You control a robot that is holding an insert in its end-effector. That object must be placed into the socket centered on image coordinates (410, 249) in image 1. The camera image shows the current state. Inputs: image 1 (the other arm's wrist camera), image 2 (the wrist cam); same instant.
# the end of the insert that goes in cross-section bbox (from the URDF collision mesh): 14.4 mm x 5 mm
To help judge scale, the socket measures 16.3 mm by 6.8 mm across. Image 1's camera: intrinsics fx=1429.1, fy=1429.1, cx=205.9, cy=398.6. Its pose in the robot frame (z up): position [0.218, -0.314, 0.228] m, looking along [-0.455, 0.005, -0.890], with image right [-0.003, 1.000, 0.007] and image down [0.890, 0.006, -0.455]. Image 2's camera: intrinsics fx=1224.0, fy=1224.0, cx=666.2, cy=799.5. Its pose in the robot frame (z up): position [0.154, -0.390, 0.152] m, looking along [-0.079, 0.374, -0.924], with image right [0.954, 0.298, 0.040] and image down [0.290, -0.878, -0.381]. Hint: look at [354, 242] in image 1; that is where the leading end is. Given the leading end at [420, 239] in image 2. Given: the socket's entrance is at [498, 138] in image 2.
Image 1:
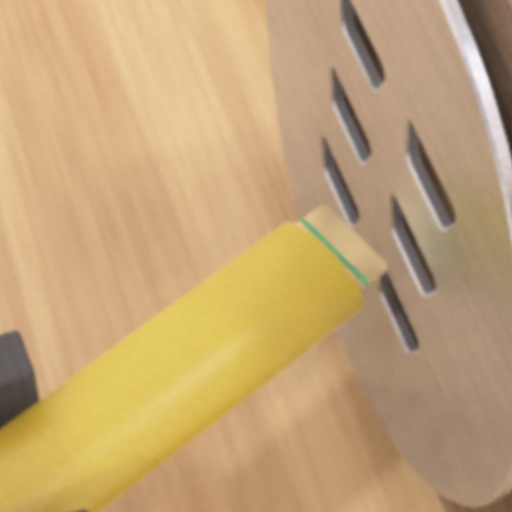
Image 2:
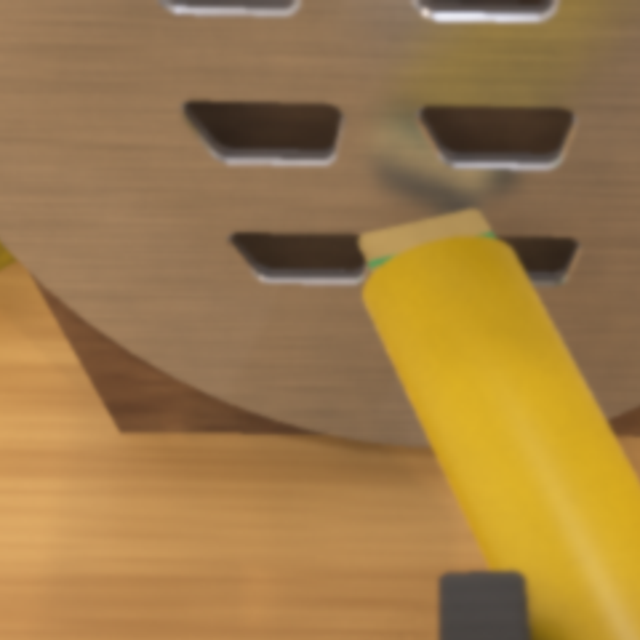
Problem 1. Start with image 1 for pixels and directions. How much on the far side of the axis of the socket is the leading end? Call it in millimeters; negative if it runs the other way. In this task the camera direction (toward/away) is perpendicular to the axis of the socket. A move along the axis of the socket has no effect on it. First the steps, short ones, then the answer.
Image 1: leading end at [354, 242], socket at [410, 249]
Image 2: leading end at [420, 239], socket at [498, 138]
Let g be the gap along the axis, d the offset away from image 1's camera, and s the offset downward in image 1
s ≈ -3.2 mm
In image 1 it looks 7.8 mm out along the axis: 0.95 g + 0.31 d = 7.8
In image 2 it looks 11.0 mm out along the axis: 0.64 g + 0.71 d + 0.3 s = 11.0
Solving: g = 3.8 mm, d = 13.4 mm
Answer: 13.4
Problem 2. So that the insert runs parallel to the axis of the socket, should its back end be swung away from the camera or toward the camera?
Away
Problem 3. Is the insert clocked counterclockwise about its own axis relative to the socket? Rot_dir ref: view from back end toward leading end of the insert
No
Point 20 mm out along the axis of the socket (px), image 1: [278, 287]
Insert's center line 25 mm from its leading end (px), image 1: [231, 334]
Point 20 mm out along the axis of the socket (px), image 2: [492, 280]
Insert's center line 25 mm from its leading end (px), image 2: [500, 396]
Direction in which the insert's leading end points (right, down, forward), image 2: [-0.41, -0.83, 0.37]
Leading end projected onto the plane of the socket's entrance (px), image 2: [422, 214]
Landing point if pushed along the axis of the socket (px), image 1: [377, 236]
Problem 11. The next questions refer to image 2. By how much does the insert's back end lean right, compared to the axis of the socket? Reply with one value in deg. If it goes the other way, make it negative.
22
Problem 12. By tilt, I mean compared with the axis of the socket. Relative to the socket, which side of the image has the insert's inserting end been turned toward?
Left
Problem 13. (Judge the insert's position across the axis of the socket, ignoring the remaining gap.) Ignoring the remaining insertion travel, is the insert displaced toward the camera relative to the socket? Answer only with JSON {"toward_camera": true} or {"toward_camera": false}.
{"toward_camera": false}
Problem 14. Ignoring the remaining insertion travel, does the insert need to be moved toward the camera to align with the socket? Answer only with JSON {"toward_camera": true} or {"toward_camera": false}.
{"toward_camera": true}
